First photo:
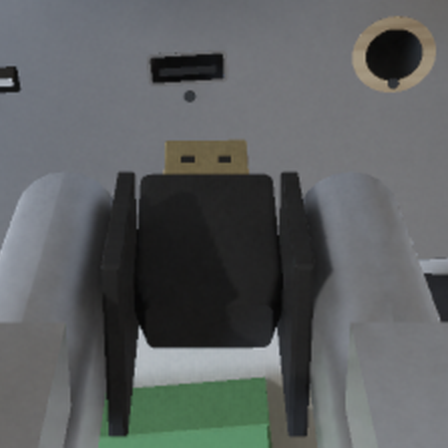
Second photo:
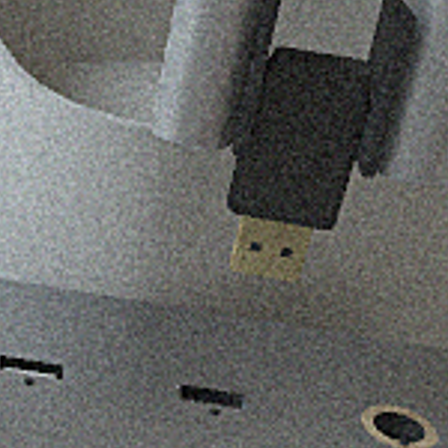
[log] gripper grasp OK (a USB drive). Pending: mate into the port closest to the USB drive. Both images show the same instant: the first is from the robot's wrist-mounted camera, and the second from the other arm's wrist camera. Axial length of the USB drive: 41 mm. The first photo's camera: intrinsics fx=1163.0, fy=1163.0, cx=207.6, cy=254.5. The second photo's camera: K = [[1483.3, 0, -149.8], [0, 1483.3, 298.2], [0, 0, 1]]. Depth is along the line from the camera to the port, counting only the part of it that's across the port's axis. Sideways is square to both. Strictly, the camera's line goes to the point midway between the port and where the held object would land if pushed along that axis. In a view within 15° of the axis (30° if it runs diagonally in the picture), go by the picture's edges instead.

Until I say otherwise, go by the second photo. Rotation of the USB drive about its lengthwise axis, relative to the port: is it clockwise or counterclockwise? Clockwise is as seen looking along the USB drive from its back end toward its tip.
clockwise
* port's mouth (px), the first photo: (187, 68)
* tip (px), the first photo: (205, 152)
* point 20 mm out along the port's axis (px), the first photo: (186, 127)
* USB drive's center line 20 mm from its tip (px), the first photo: (207, 228)
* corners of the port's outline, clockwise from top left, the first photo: (149, 57), (223, 52), (224, 78), (152, 83)
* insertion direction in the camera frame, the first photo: [-0.01, -0.59, 0.81]
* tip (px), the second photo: (263, 271)
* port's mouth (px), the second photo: (213, 397)
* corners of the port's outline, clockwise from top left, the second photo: (179, 384), (244, 395), (246, 409), (180, 398)
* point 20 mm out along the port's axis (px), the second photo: (237, 308)
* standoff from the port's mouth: 28.3 mm
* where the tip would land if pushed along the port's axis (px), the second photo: (228, 398)
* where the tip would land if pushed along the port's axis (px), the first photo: (204, 66)
